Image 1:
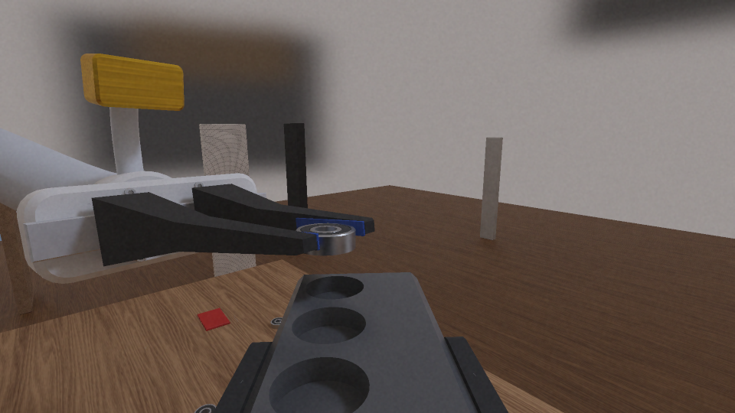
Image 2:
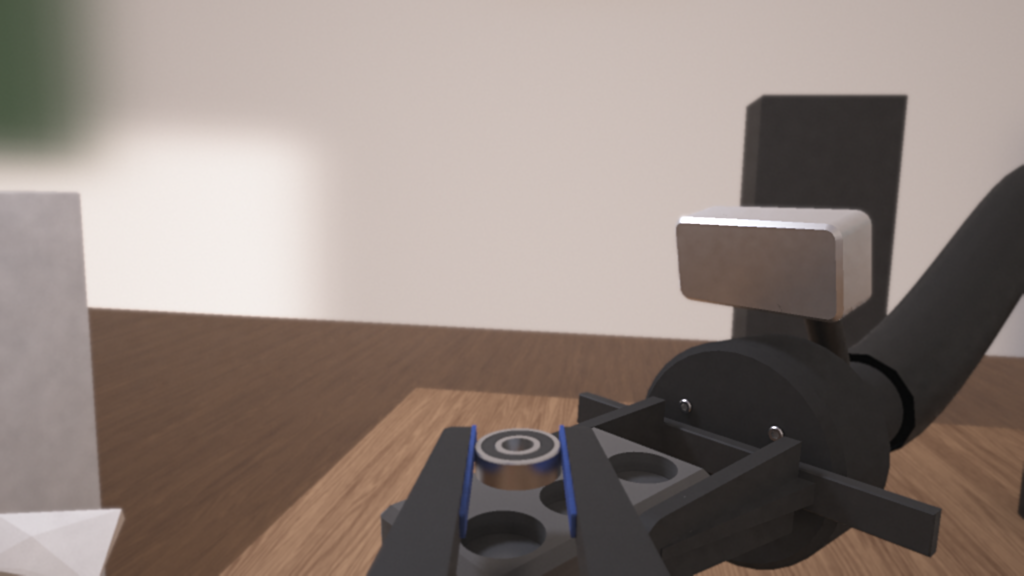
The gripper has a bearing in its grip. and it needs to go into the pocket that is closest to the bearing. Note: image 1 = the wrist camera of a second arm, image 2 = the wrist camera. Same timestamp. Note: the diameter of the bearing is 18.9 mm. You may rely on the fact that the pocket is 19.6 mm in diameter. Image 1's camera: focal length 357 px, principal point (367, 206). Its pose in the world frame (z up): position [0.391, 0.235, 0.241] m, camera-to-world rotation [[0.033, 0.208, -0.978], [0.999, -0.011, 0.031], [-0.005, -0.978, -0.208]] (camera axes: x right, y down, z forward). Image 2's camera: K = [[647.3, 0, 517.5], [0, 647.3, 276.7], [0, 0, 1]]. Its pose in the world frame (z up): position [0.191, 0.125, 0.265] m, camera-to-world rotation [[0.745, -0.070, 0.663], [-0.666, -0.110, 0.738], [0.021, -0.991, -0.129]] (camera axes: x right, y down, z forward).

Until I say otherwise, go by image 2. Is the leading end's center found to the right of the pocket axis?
Yes
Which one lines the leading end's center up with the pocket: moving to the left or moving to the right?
Left
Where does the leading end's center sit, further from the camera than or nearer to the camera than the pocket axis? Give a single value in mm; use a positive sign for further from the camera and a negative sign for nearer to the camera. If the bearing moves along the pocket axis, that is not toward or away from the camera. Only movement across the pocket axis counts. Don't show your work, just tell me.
0.2
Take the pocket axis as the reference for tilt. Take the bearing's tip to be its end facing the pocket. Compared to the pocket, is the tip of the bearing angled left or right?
Right.
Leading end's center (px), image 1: (326, 247)
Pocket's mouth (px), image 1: (334, 286)
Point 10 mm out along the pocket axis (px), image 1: (333, 258)
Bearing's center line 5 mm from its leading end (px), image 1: (325, 231)
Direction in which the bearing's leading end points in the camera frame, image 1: [-0.01, 0.99, 0.16]
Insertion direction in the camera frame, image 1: [0.01, 0.98, 0.18]
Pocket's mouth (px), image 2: (502, 532)
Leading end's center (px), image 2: (518, 470)
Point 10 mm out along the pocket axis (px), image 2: (502, 490)
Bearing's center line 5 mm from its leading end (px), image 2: (517, 448)
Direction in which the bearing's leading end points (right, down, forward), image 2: [0.03, 0.99, 0.15]
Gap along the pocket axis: 14.6 mm
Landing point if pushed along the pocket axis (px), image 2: (518, 532)
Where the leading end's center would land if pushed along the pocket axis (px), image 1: (327, 290)
